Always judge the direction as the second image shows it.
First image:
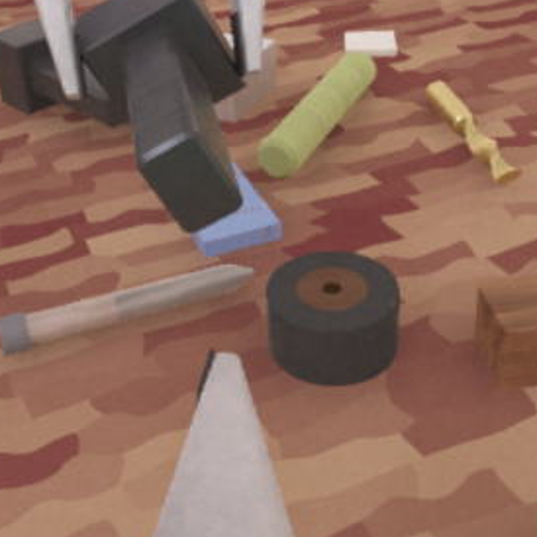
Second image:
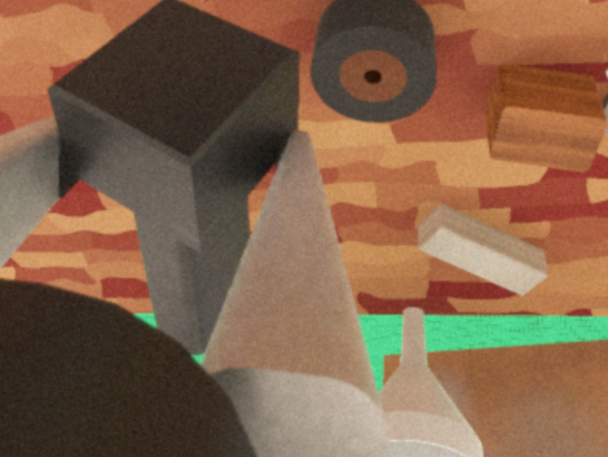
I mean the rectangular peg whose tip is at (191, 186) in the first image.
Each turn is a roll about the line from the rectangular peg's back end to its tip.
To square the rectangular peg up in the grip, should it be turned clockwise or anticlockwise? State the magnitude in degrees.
Anticlockwise, 25°

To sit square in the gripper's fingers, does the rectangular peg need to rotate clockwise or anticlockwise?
Anticlockwise
